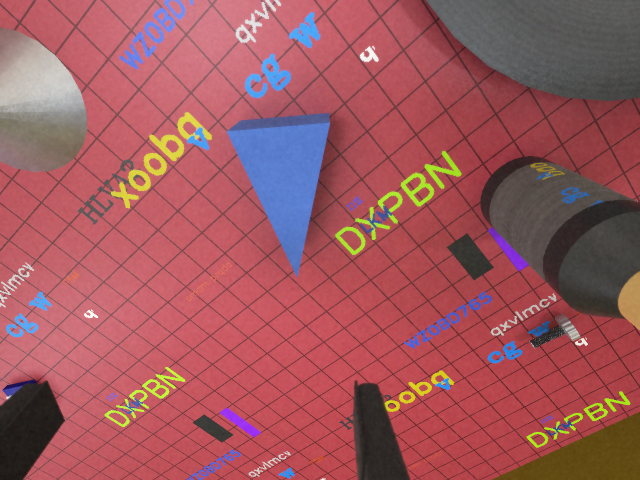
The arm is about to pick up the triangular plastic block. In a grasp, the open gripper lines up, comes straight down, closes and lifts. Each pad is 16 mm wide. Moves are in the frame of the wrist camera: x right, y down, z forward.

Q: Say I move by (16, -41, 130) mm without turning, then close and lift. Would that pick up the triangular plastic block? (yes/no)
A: yes

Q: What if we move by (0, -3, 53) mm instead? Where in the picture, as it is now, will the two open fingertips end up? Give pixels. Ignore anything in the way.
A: (142, 342) and (342, 342)

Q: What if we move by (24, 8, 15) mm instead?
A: (160, 404) and (421, 404)
